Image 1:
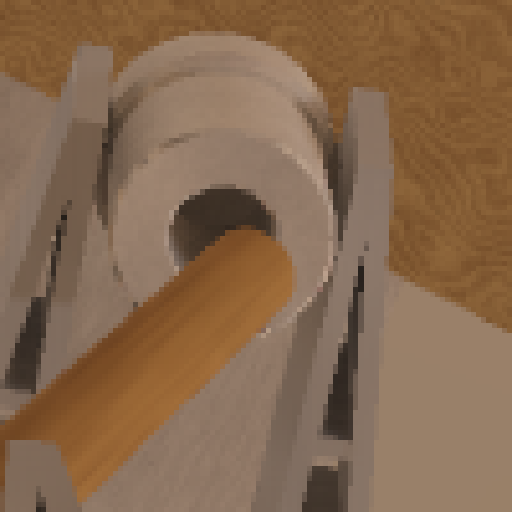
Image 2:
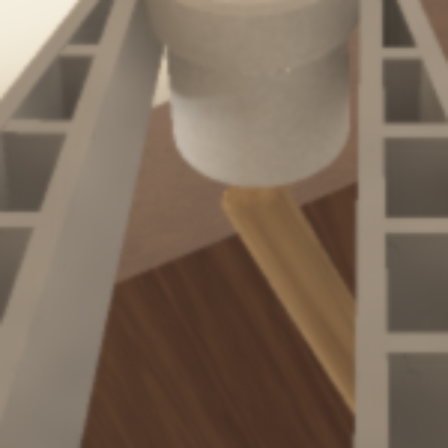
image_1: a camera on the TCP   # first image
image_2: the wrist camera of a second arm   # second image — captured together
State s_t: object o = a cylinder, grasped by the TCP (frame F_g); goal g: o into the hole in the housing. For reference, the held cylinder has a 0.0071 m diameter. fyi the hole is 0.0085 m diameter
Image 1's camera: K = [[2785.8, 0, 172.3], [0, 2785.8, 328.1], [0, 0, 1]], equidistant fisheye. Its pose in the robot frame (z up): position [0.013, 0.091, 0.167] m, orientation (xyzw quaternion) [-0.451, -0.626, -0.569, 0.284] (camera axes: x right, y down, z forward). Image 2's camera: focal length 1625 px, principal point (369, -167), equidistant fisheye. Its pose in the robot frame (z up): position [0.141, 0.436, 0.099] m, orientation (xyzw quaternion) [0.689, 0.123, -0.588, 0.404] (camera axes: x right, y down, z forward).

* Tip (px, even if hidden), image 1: (253, 270)
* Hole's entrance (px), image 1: (222, 238)
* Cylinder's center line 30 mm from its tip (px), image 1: (94, 416)
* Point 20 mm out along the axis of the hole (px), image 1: (232, 331)
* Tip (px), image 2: (249, 188)
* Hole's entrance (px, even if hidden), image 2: (261, 128)
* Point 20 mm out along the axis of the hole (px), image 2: (269, 260)
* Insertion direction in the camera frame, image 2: [0.00, -0.85, -0.53]
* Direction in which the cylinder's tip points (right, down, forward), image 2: [-0.39, -0.82, -0.43]
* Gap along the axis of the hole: 9.9 mm
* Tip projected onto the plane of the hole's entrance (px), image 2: (244, 120)
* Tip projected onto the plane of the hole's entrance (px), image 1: (248, 227)

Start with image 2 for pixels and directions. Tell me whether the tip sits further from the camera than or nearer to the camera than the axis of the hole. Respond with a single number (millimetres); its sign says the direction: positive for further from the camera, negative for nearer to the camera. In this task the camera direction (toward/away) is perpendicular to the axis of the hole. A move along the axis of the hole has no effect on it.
1.5

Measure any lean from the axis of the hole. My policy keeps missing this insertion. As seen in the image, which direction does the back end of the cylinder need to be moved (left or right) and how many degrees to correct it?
Left, 22 degrees

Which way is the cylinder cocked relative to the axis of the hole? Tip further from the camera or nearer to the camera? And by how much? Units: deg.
Further, 6°

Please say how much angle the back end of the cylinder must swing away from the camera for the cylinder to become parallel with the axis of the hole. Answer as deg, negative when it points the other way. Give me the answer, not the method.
6
